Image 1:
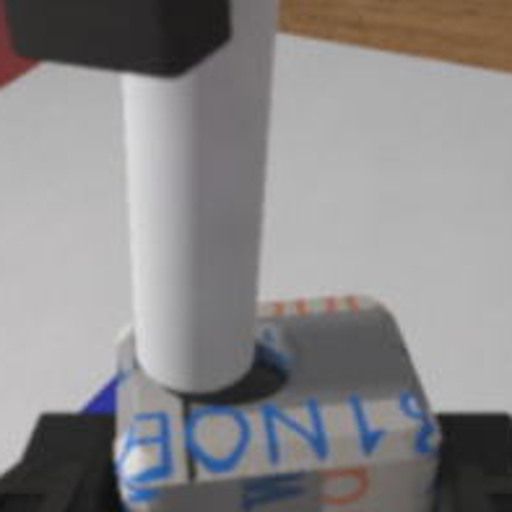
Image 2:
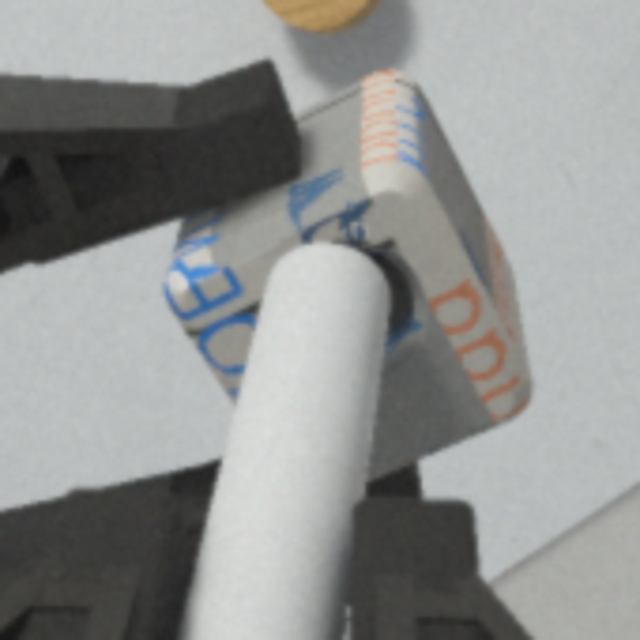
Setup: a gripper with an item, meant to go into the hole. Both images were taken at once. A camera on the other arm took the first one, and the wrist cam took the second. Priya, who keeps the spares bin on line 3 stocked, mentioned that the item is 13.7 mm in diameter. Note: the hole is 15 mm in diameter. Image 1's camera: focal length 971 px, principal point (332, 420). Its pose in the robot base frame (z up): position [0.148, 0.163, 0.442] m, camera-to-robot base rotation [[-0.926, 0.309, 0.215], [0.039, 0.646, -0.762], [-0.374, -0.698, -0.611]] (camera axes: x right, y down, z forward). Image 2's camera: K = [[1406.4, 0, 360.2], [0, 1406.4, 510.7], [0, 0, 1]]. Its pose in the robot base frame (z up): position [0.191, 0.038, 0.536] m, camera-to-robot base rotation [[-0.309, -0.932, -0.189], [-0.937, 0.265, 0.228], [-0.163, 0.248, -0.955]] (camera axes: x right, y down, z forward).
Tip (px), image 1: (195, 356)
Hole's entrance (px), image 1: (228, 359)
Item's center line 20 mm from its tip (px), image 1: (197, 214)
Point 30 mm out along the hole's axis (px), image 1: (211, 116)
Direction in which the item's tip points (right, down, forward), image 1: [-0.11, 0.69, 0.71]
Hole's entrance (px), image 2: (348, 313)
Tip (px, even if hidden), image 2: (329, 291)
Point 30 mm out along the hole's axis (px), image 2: (341, 461)
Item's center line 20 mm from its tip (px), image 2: (307, 405)
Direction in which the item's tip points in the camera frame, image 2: [0.09, -0.68, 0.73]
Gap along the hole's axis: 1.1 mm
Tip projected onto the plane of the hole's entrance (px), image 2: (329, 287)
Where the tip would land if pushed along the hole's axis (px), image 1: (196, 364)
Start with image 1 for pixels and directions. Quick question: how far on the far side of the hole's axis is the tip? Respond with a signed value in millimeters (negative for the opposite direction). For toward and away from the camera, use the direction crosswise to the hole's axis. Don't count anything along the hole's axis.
-0.4
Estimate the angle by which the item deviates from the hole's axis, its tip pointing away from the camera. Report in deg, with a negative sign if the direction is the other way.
7
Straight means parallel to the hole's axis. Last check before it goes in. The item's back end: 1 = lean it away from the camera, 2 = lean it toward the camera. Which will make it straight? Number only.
1
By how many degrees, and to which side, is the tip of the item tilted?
5° to the left
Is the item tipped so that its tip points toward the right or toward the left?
Its tip points toward the left.
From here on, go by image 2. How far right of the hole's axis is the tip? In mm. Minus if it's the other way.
-2.2
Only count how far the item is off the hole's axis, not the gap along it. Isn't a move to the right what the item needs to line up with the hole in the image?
Yes
